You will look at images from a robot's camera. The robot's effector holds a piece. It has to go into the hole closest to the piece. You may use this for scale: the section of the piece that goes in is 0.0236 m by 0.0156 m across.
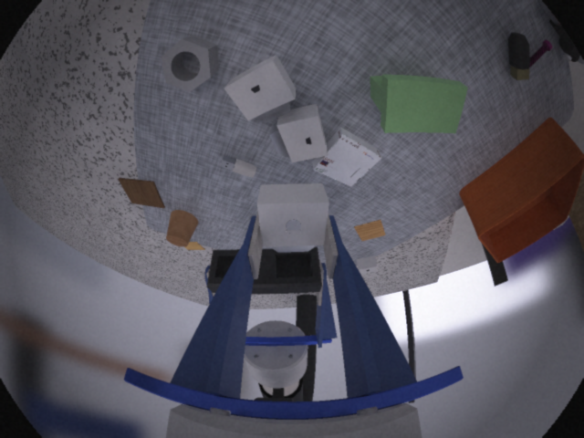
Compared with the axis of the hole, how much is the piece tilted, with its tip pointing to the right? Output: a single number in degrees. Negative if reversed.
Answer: 0

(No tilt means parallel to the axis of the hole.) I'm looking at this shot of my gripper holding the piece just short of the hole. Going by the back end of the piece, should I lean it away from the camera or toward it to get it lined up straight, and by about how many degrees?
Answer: Toward the camera, 15°

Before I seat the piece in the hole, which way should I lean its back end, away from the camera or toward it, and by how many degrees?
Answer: Toward the camera, by 15 degrees.

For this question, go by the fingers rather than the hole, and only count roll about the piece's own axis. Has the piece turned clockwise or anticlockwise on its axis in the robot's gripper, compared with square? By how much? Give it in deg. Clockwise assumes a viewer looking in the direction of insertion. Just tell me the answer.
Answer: Anticlockwise, 2 degrees
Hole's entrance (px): (293, 265)
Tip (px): (292, 245)
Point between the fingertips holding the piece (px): (292, 222)
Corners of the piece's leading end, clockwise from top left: (278, 239), (306, 238), (308, 251), (278, 252)
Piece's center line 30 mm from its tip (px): (292, 202)
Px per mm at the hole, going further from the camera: 1.2
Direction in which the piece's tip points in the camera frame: [0.01, 0.81, 0.59]
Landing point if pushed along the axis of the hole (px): (292, 265)
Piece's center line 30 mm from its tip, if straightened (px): (292, 212)
